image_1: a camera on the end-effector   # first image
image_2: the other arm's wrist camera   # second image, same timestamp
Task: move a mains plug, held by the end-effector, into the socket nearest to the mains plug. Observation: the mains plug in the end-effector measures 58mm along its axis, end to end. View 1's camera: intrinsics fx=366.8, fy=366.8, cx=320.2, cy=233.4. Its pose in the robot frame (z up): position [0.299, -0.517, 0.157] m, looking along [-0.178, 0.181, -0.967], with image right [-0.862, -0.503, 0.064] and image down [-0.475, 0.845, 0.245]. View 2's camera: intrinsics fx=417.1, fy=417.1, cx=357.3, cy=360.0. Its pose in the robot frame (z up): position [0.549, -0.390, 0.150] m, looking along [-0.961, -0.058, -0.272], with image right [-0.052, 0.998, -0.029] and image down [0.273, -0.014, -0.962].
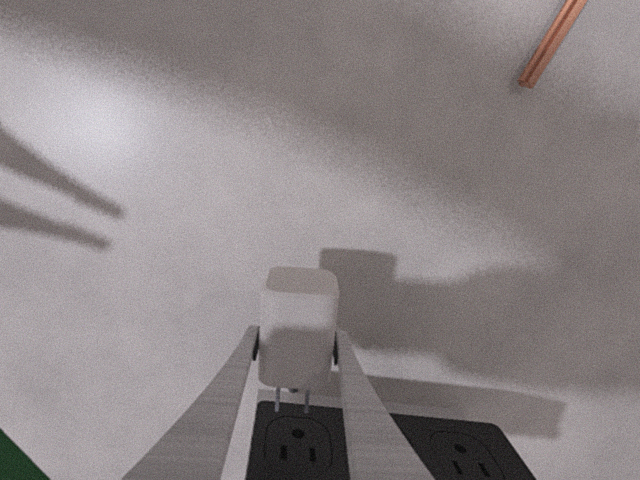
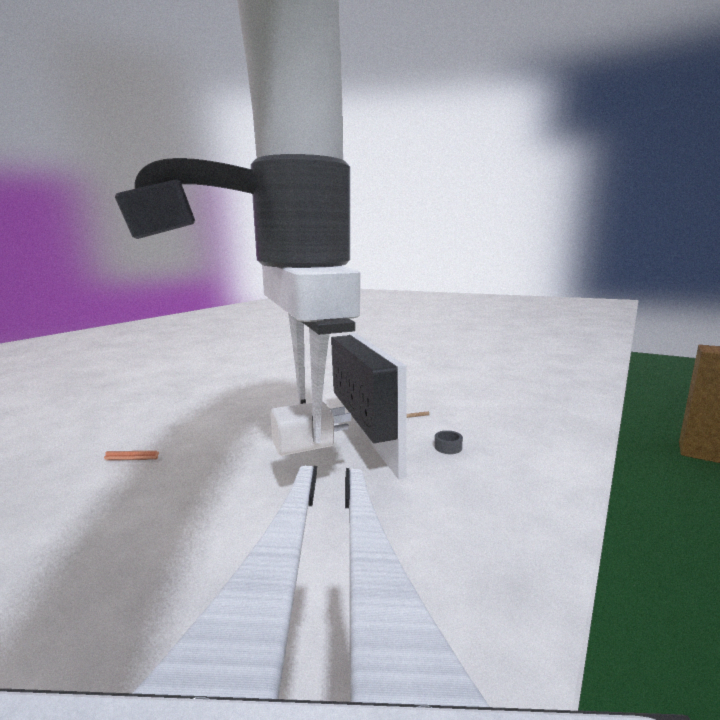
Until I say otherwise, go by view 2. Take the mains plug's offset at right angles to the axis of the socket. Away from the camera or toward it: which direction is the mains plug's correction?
Away from the camera.
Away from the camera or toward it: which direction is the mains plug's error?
Toward the camera.
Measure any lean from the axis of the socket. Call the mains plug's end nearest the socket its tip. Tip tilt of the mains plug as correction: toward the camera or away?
As correction, the tip should be tilted 5° toward the camera.
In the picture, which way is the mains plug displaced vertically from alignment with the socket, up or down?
Down
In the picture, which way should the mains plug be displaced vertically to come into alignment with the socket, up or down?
Up
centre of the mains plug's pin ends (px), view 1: [292, 399]
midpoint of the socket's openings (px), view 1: [298, 443]
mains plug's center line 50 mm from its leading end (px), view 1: [300, 297]
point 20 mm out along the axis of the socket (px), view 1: [305, 404]
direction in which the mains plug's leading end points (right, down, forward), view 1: [-0.08, 0.96, 0.26]
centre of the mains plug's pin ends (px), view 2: [347, 419]
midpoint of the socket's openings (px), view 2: [365, 405]
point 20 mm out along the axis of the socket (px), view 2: [341, 409]
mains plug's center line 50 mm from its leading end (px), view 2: [285, 430]
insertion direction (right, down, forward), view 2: [0.95, -0.11, 0.28]
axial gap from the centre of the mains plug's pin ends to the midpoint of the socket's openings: 0.0166 m
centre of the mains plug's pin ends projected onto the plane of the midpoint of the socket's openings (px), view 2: [367, 416]
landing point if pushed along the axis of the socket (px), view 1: [287, 430]
